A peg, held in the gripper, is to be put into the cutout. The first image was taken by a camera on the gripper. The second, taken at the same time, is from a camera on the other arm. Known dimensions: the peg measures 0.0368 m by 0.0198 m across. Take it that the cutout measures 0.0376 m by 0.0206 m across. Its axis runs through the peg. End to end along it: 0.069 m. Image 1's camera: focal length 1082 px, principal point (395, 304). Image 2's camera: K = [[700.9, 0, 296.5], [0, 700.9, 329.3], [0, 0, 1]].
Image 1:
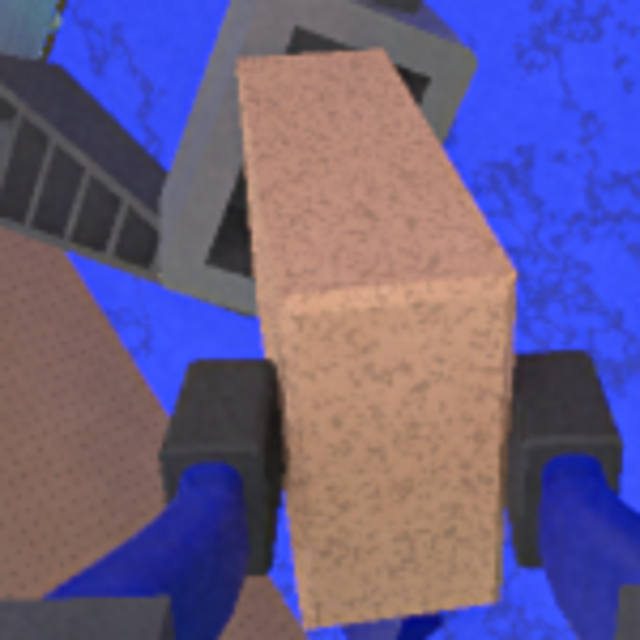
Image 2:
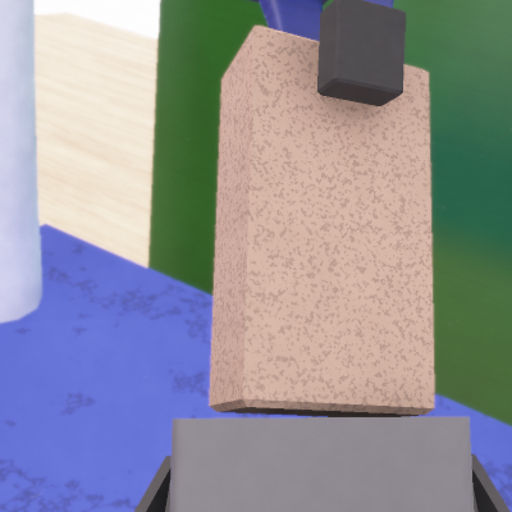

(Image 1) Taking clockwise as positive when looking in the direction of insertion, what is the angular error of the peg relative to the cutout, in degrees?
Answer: -24°

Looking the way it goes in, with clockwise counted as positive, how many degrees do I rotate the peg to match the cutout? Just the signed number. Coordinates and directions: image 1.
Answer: +24
